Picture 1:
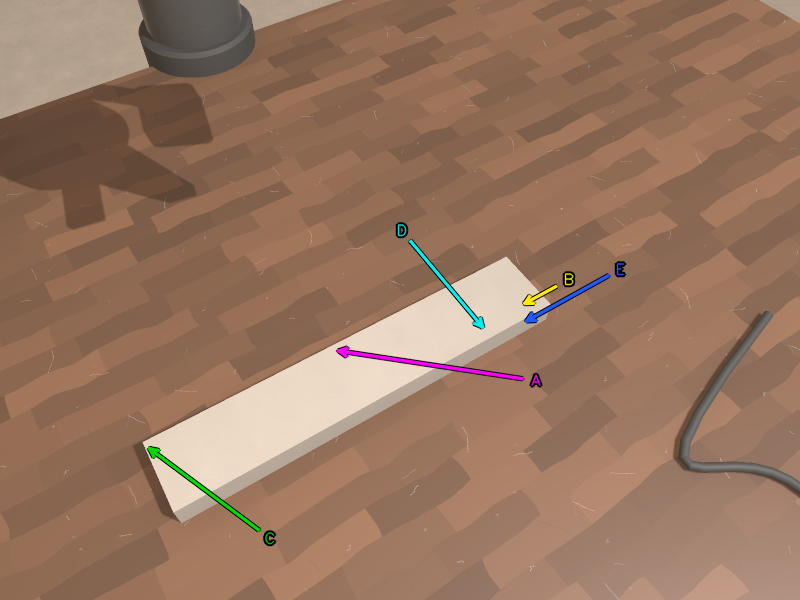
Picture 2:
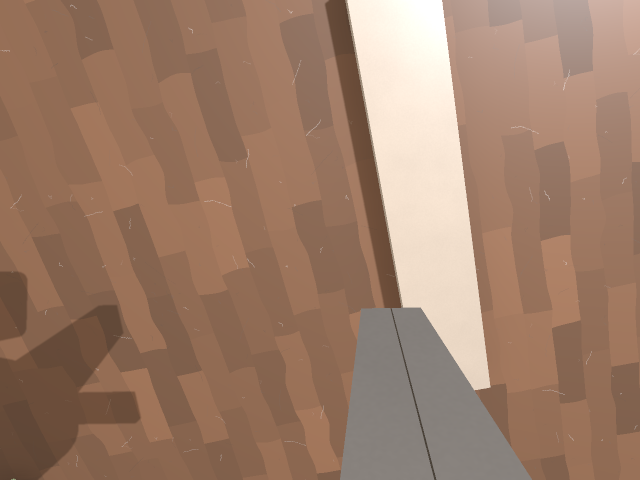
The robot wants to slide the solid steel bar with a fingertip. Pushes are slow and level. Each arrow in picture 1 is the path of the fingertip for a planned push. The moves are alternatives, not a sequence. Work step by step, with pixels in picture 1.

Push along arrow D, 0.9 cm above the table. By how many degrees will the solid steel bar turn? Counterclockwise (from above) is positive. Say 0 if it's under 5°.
Center of mass: (361, 375)
Path: (410, 241) to (482, 326)
Looking along the push, its line passes 7.4 cm left of the center of mass.
Pushing on the left turns it clockwise.
Answer: -15

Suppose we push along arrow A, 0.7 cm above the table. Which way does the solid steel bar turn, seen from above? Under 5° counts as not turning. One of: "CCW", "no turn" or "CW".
Center of mass: (361, 375)
Path: (522, 378) to (338, 350)
Looking along the push, its line passes 1.4 cm right of the center of mass.
Pushing on the right turns it counterclockwise.
Answer: CCW
